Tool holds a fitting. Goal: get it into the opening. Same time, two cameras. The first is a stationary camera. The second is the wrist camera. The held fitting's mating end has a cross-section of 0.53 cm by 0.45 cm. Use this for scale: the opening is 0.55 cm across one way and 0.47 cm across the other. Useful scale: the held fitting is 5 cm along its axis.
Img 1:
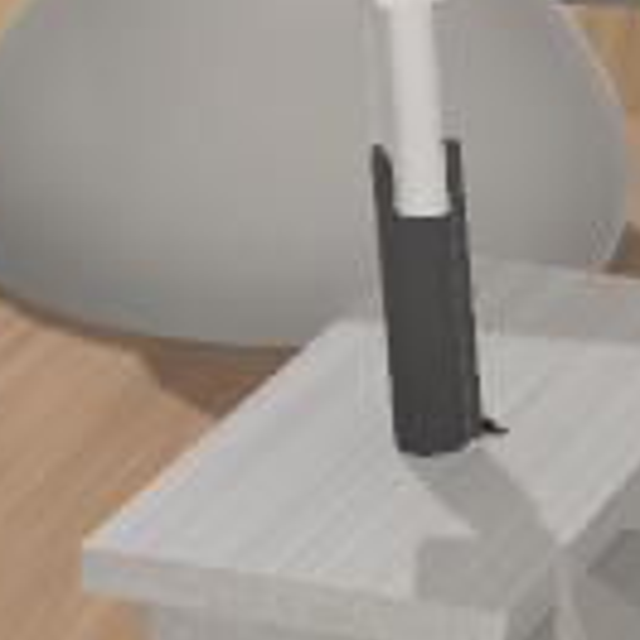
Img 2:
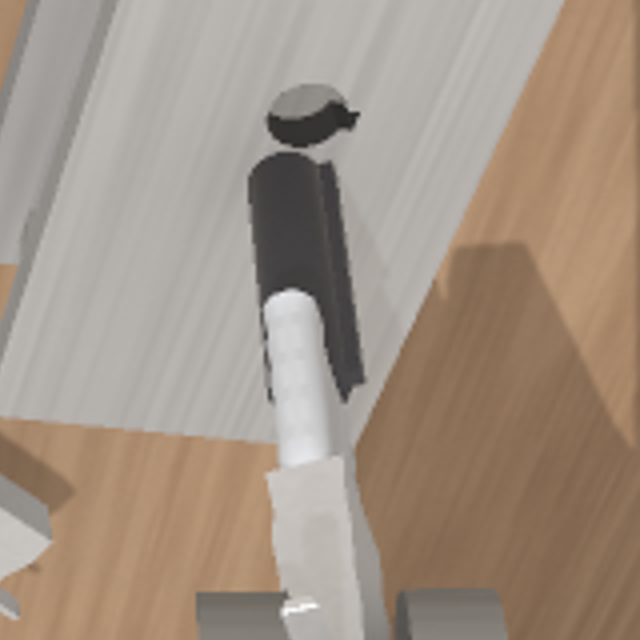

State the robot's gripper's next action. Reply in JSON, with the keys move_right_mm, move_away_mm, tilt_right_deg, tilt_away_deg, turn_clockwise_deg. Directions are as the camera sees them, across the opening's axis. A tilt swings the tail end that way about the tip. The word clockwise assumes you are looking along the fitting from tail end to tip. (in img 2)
{"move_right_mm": 2.2, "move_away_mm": -4.0, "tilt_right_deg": 6, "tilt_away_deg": 3, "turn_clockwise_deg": 33}
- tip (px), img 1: (433, 444)
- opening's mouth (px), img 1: (456, 425)
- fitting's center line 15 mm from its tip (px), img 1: (412, 199)
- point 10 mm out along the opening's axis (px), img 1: (461, 266)
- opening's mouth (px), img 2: (306, 115)
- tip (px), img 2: (285, 180)
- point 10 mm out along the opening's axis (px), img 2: (340, 227)
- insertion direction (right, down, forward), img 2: [-0.08, -0.71, 0.70]
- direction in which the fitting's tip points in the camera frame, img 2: [0.03, -0.70, 0.72]
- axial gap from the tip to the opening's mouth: 0.4 mm
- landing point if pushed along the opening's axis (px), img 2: (284, 176)
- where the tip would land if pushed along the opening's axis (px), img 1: (432, 450)
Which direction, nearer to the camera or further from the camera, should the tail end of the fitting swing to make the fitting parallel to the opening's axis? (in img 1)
nearer
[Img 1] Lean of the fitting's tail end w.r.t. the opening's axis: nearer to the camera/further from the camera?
further
